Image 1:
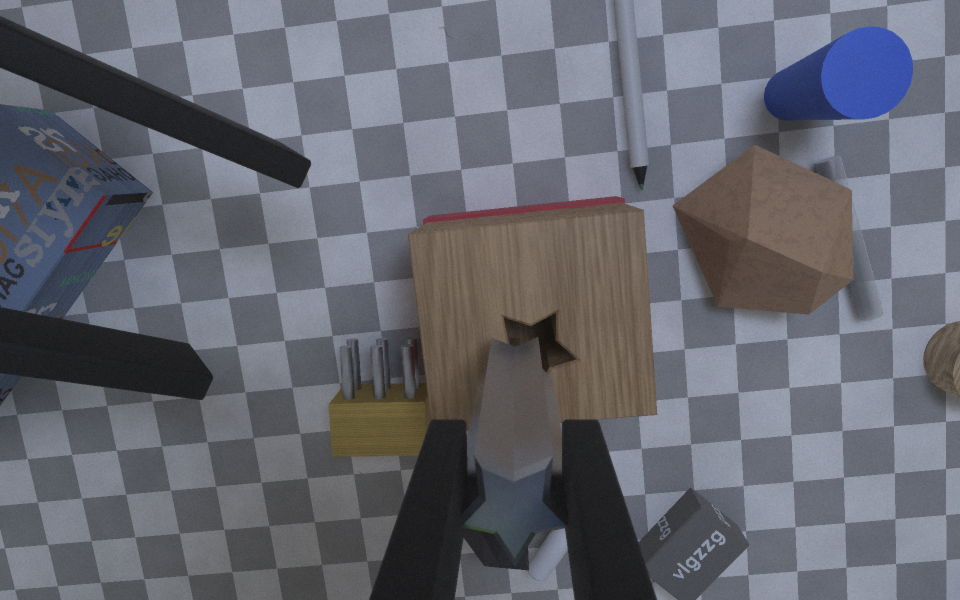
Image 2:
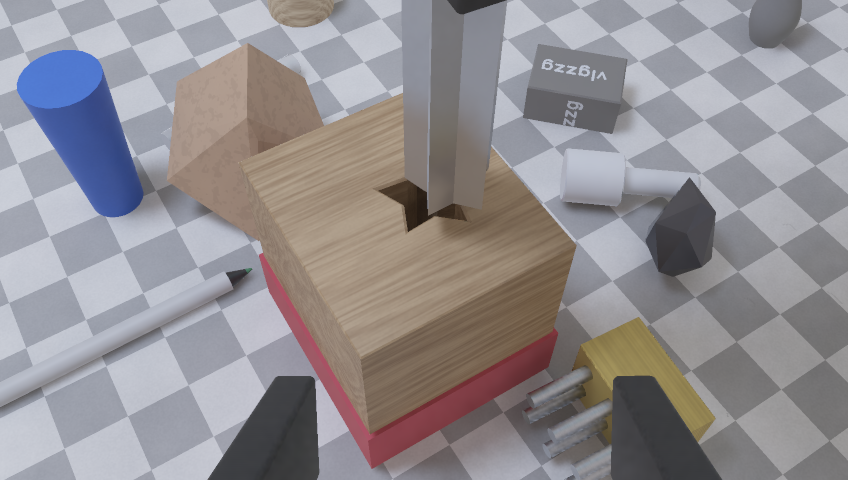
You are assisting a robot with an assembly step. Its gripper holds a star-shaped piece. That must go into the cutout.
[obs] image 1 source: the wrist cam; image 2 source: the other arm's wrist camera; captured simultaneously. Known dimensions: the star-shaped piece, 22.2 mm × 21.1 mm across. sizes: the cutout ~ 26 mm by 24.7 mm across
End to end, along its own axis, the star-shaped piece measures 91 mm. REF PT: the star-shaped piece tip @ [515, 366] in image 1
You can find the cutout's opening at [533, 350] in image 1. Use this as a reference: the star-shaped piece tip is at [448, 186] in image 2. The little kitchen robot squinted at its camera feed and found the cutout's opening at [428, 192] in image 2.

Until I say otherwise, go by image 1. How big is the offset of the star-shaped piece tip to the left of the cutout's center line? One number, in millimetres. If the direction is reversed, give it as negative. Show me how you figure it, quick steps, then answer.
Tip at [515, 366], cutout at [533, 350]
Gap along the axis ≈ 7.0 mm
Pushed straight in, it lands at [515, 360]
Its miss has a component of 17.8 px to the left
Scale that way ≈ 3.26 px/mm
Offset = 17.8 / 3.26 = 5.5 mm
Answer: 5.5
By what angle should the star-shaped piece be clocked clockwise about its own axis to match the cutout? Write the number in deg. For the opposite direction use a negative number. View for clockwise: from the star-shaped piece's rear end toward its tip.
-5
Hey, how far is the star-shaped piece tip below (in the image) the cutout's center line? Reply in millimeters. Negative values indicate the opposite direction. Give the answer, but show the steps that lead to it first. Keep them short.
Tip at [515, 366], cutout at [533, 350]
Gap along the axis ≈ 7.0 mm
Pushed straight in, it lands at [515, 360]
Its miss has a component of 10.4 px toward the bottom of the picture
Scale that way ≈ 3.16 px/mm
Offset = 10.4 / 3.16 = 3.3 mm
Answer: 3.3
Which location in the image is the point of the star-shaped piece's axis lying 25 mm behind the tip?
[515, 392]
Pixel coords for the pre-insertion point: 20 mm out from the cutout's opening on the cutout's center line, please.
[534, 368]
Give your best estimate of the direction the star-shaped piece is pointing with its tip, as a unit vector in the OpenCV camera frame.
[0.05, -0.18, 0.98]
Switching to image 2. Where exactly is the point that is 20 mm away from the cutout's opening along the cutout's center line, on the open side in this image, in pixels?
[429, 142]
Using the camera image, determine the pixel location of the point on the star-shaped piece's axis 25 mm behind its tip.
[452, 119]
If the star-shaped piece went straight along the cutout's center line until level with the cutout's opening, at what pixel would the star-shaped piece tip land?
[448, 203]
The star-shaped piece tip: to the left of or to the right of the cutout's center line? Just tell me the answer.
Right
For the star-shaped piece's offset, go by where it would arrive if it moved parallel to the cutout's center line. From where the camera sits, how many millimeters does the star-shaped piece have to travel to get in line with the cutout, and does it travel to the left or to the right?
5.4 mm, to the left
